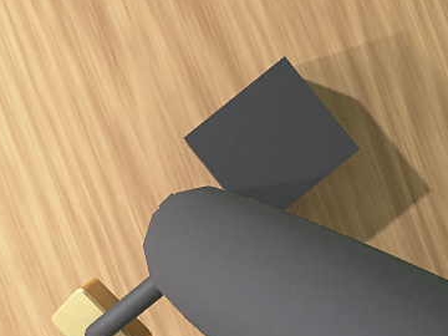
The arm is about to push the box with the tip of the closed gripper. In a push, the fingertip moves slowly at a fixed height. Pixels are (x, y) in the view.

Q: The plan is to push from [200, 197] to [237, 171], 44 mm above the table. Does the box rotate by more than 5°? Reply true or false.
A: false
